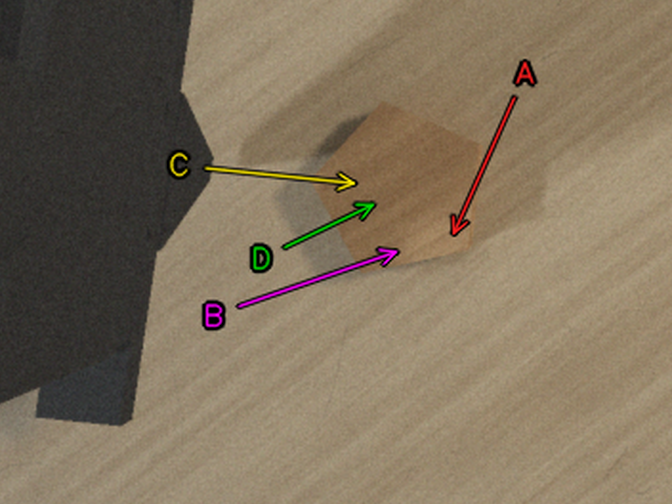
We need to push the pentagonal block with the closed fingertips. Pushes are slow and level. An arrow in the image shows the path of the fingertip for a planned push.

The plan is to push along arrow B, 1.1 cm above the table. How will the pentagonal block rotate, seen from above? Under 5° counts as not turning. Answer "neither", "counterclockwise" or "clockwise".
counterclockwise
